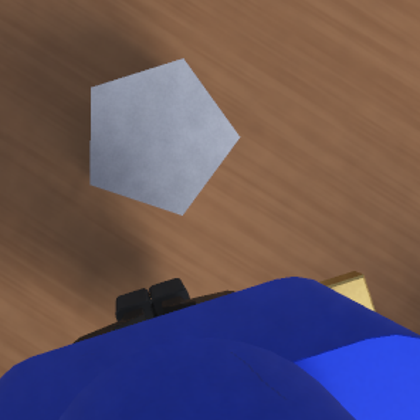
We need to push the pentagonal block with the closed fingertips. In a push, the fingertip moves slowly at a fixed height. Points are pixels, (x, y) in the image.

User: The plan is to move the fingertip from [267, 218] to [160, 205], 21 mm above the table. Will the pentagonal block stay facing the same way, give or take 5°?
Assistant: No.

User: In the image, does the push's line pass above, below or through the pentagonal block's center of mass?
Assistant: Below it

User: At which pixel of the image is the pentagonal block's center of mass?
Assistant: [154, 139]
